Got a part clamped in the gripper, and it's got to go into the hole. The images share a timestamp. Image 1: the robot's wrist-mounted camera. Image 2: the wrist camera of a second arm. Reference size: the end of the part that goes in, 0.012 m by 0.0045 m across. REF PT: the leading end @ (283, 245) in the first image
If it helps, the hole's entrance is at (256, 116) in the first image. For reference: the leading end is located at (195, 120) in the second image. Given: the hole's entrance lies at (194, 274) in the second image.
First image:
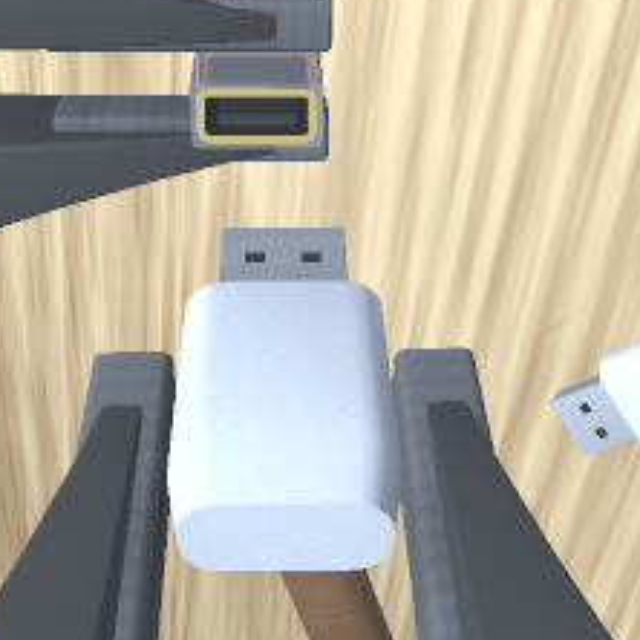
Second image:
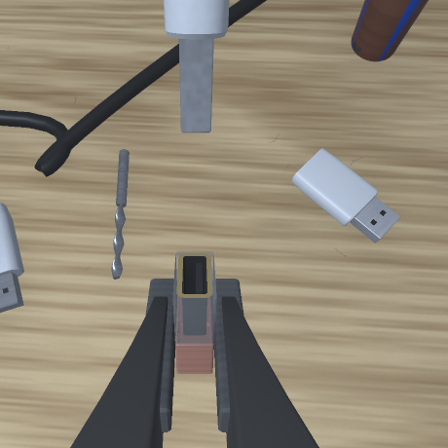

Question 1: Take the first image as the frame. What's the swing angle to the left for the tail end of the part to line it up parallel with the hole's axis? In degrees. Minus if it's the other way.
0

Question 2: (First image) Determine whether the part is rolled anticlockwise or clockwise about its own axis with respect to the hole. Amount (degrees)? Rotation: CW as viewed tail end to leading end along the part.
anticlockwise, 1 degree

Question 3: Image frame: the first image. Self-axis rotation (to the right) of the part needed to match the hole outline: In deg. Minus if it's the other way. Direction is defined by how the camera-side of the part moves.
1
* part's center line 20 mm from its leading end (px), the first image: (284, 368)
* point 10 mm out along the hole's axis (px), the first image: (255, 155)
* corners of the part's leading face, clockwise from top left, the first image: (222, 226), (343, 225), (342, 264), (224, 265)
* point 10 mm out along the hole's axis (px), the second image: (194, 232)
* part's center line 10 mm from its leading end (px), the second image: (195, 46)
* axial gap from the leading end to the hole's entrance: 29.3 mm
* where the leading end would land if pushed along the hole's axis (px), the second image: (195, 265)
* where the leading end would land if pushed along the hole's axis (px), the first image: (281, 117)

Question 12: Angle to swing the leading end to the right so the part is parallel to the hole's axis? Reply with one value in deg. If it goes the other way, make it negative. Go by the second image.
0
